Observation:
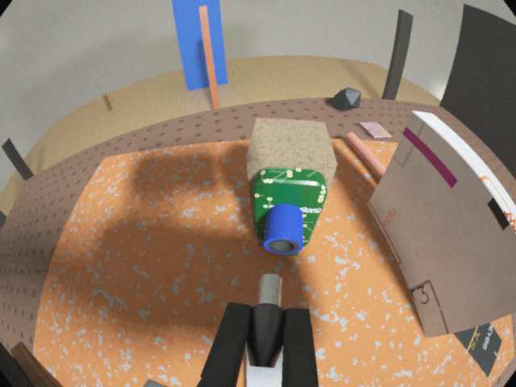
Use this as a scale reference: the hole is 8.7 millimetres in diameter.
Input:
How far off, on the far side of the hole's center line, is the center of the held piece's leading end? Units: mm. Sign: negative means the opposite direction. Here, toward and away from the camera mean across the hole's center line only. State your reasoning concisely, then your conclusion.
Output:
Tip at (271, 276), hole at (283, 246)
Gap along the axis ≈ 11.1 mm
Pushed straight in, it lands at (273, 250)
Its miss has a component of 4.7 px further from the camera
Scale that way ≈ 1.03 px/mm
Offset = 4.7 / 1.03 = 4.6 mm
Answer: 4.6
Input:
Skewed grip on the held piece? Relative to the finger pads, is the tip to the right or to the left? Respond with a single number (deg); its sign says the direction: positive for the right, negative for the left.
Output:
0
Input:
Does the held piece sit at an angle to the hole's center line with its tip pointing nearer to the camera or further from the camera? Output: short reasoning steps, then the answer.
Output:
If it were straight, the held piece would be seen about 74° from end-on
It's seen about 62° from end-on
Its tail end leans 74 - 62 = 12° nearer to the camera, so its tip points further from the camera
Answer: Further
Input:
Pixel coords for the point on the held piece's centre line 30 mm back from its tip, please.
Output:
(263, 353)
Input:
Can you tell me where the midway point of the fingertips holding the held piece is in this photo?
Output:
(267, 313)
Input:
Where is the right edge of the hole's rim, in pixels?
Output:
(294, 247)
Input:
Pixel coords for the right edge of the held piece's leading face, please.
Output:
(278, 276)
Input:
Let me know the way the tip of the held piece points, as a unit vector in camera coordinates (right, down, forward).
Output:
[0.11, -0.61, 0.78]
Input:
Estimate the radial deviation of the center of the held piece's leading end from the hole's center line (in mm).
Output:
6.0 mm
